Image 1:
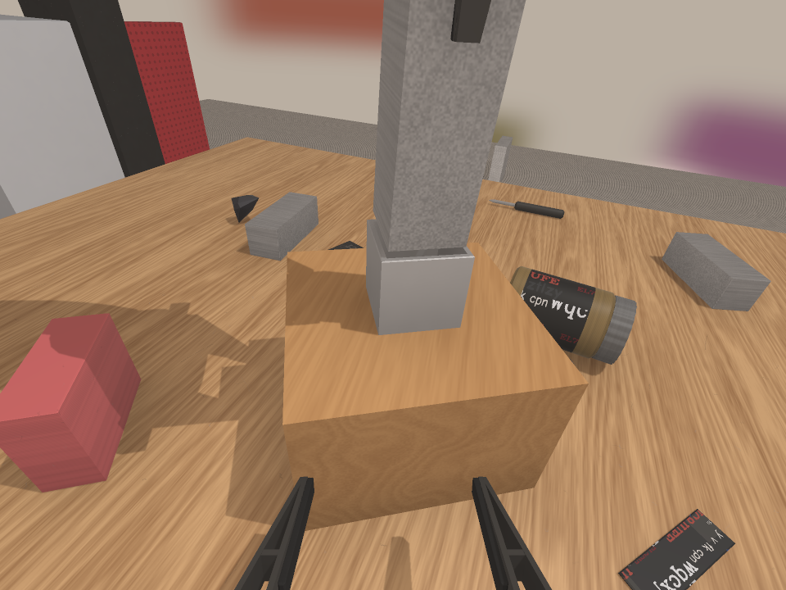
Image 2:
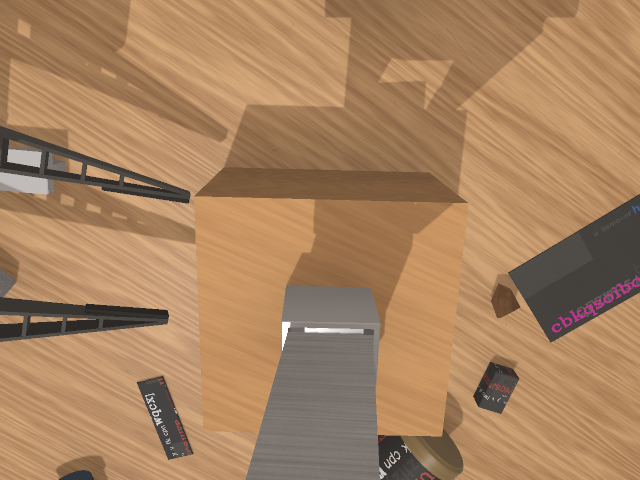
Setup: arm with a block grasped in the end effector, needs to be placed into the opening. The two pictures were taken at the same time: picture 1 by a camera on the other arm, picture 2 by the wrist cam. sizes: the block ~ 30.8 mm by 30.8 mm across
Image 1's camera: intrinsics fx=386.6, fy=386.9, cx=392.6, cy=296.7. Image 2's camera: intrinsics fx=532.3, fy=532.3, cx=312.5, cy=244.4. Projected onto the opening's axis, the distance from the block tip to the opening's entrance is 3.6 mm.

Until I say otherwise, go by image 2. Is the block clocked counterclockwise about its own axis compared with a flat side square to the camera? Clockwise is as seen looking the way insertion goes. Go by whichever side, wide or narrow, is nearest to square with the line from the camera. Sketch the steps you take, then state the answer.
Across its leading end, its midline runs from [288, 368] to [371, 372]
Square to the camera, that would run from [288, 365] to [371, 375]
So it's rolled about 5° counterclockwise
Final answer: Yes
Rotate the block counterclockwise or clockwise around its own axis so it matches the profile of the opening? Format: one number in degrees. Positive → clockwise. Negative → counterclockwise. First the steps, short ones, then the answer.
Across its leading end, its midline runs from [288, 368] to [371, 372]
Matched to the opening, that would run from [288, 367] to [371, 373]
So it's rolled about 1° counterclockwise
Final answer: 1
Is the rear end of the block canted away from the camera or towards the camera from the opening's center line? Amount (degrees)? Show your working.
Leading end at [329, 370]
50 mm back along its center line: [319, 464]
If it were straight, that would be at [334, 463]
The difference has a component of 0.3 px away from the camera
At about 2.98 px/mm, that's 0.3 / 2.98 = 0.1 mm
Its rear end leans asin(0.1 / 50) = 0° that way
Final answer: 0 degrees
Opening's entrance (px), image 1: [417, 236]
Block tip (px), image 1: [417, 228]
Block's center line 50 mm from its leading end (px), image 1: [436, 93]
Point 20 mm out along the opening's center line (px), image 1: [422, 189]
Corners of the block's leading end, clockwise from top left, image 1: [372, 211], [441, 208], [465, 247], [388, 252]
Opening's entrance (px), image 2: [329, 366]
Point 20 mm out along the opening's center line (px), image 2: [331, 396]
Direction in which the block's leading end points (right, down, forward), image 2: [0.08, -0.30, 0.95]
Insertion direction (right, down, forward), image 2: [0.00, -0.29, 0.96]
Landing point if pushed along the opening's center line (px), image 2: [329, 365]
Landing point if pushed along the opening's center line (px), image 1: [416, 236]
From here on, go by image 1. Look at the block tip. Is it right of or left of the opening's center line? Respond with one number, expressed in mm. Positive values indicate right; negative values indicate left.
-0.4
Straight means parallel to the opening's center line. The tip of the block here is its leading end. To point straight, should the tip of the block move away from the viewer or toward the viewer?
toward
